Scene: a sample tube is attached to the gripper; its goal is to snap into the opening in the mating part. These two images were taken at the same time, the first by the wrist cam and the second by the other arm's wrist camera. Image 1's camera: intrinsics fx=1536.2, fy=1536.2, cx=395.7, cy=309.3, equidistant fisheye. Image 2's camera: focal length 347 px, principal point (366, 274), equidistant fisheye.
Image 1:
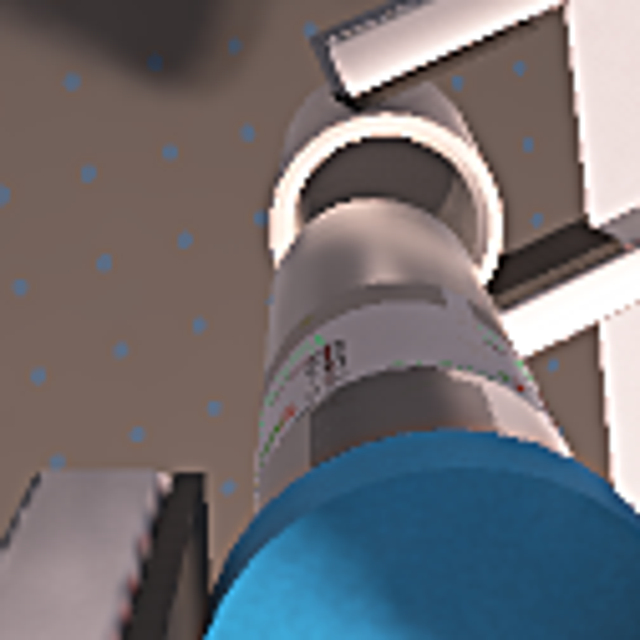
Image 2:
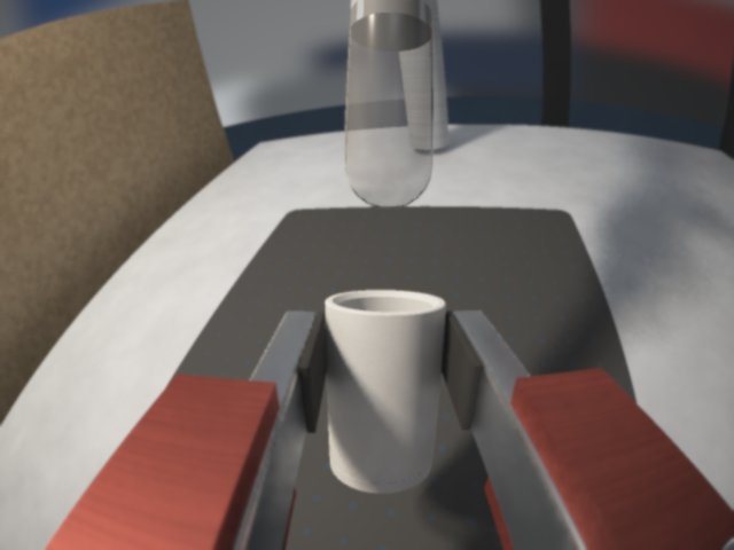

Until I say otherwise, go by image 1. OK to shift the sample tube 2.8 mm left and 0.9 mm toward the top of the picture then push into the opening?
No. That move goes the wrong way. Move the sample tube 2.8 mm right and 0.9 mm toward the top of the picture. Then slide it straight in.
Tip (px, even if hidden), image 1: (371, 280)
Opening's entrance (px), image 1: (385, 229)
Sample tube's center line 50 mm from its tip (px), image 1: (391, 382)
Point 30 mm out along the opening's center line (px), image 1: (391, 276)
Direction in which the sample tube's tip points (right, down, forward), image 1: [-0.06, -0.24, 0.97]
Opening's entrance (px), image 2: (385, 300)
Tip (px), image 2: (387, 208)
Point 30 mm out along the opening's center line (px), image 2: (387, 202)
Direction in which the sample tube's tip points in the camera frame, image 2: [-0.03, 0.99, 0.16]
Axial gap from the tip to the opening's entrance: 28.4 mm
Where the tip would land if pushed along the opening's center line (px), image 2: (385, 298)
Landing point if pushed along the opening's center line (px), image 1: (368, 234)

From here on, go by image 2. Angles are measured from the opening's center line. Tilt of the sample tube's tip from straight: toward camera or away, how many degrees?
Away, 2°

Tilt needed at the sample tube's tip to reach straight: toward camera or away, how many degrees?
Toward, 2°

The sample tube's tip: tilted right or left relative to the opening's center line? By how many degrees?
Left, 1°
